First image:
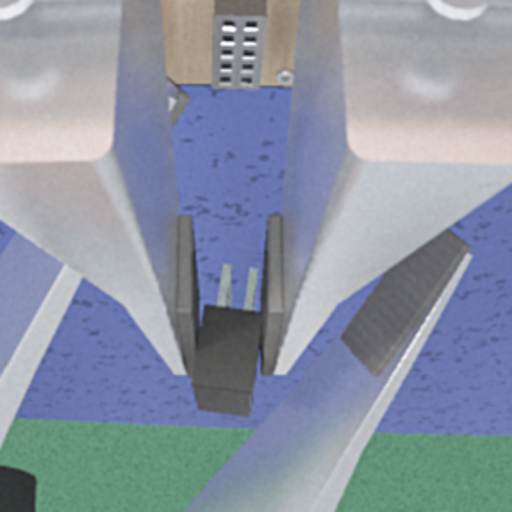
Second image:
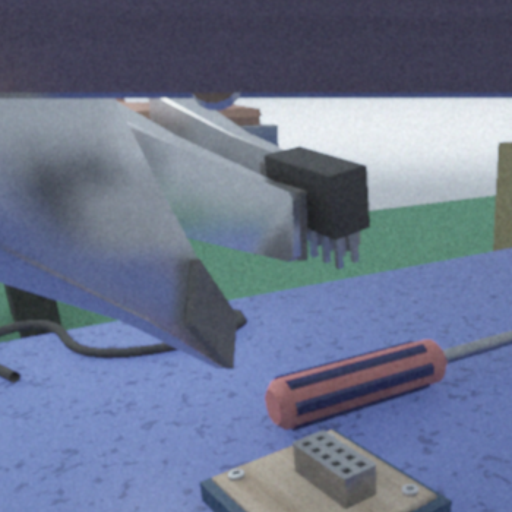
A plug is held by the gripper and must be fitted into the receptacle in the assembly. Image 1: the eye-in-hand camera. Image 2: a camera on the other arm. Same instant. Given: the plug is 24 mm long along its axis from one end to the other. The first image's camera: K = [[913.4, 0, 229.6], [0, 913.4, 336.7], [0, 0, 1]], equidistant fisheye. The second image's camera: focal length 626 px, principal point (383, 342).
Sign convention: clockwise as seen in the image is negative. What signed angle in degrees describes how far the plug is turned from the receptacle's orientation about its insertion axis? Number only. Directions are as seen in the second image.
2
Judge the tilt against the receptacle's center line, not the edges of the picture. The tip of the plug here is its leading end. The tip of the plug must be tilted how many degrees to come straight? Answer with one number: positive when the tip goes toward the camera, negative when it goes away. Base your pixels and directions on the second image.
+12°
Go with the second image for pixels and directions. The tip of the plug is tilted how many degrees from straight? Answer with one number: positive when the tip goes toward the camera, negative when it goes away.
-12°
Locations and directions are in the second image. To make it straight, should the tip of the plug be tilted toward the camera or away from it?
The tip should be tilted 12° toward the camera.
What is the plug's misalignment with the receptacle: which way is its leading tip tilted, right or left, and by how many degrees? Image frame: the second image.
Right, 2 degrees
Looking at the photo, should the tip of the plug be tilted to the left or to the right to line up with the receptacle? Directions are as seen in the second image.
To the left.
